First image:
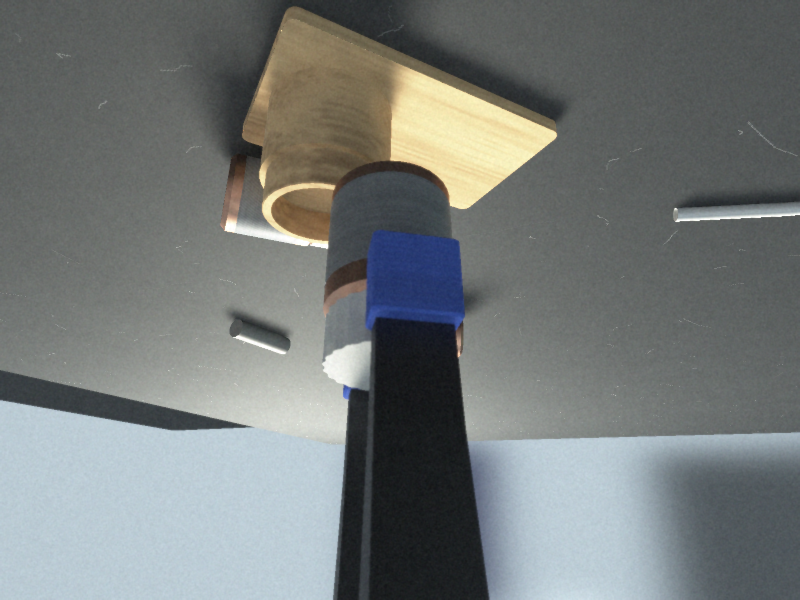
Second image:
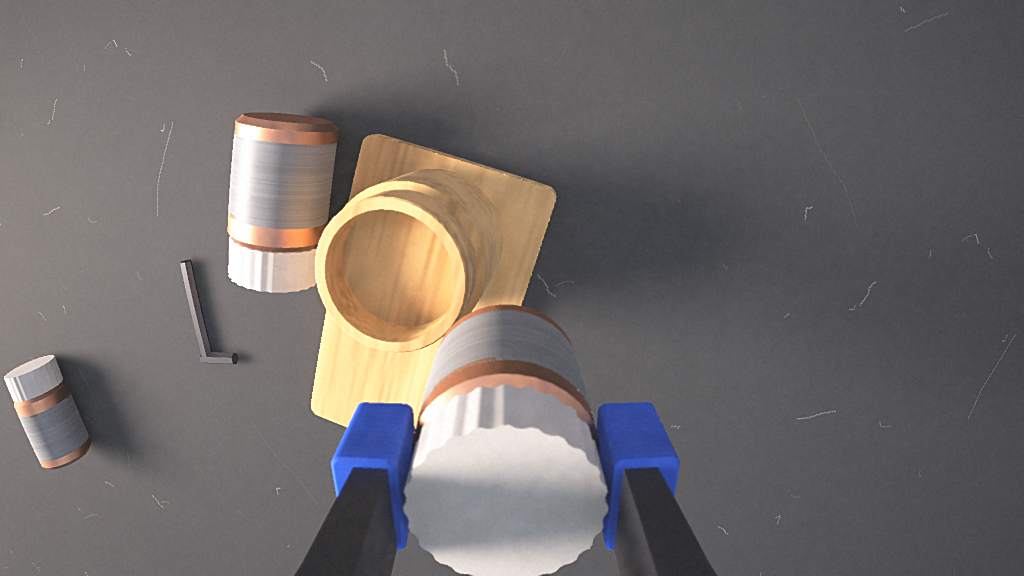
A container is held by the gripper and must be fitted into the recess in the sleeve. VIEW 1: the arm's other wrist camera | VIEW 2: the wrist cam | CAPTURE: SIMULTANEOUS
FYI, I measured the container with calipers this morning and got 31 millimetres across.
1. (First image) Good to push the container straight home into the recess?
Not yet. Swing the container's tail end 9° away from the viewer, pivoting on its leading end. Shift the container 19 mm to the left and 28 mm away from the viewer. Then guide it straight in.
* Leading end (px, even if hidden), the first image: (390, 197)
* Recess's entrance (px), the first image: (323, 216)
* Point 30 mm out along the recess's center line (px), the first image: (315, 305)
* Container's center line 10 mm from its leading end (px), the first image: (390, 227)
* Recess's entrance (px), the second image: (387, 278)
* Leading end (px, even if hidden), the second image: (505, 368)
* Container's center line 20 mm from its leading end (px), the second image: (505, 413)
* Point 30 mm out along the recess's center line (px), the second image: (333, 324)
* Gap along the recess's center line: 9 mm
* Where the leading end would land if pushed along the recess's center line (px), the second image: (511, 352)
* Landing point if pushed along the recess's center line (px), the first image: (391, 170)
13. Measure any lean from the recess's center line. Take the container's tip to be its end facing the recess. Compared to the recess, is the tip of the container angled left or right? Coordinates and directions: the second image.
Left.
